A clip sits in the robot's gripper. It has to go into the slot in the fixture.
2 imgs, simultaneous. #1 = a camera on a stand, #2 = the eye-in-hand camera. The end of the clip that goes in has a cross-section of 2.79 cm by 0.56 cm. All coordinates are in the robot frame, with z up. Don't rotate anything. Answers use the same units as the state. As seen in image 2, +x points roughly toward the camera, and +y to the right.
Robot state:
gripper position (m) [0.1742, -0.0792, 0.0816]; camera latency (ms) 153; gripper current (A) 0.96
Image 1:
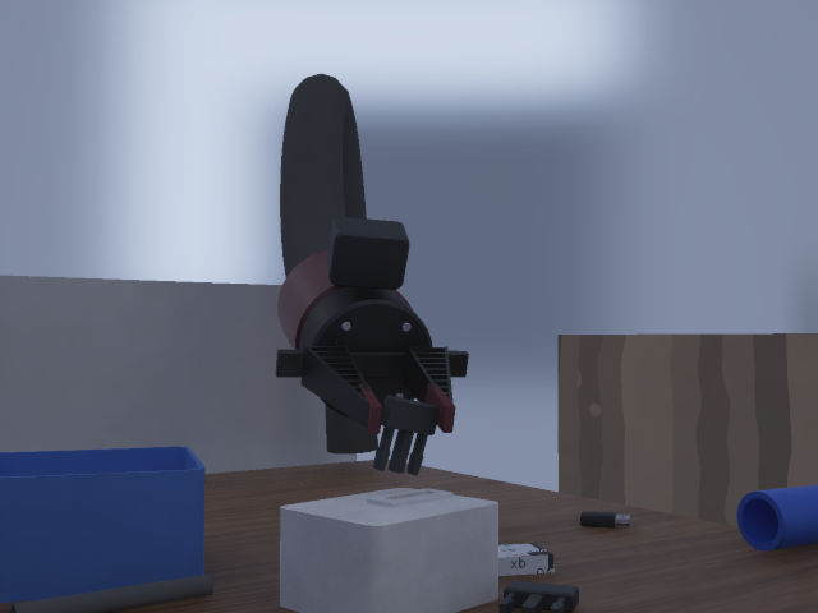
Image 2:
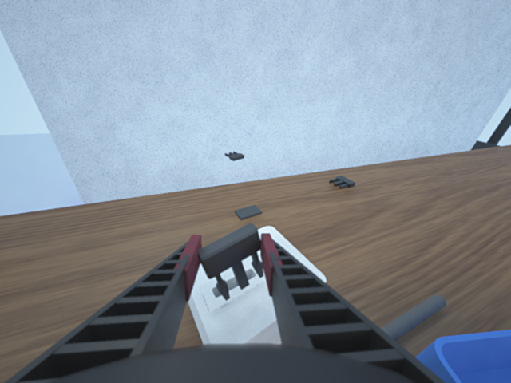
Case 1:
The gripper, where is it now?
[0.1742, -0.0792, 0.0816]
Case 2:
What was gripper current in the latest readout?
0.96 A
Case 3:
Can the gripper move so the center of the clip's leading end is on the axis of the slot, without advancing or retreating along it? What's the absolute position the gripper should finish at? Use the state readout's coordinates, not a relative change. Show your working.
Now at [0.1742, -0.0792, 0.0816]
Move by [-0.0083, -0.0054, 0.0000]
x: 0.1742 - 0.0083 = 0.1659
y: -0.0792 - 0.0054 = -0.0846
z: 0.0816 + 0.0000 = 0.0816
Answer: [0.1659, -0.0846, 0.0816]
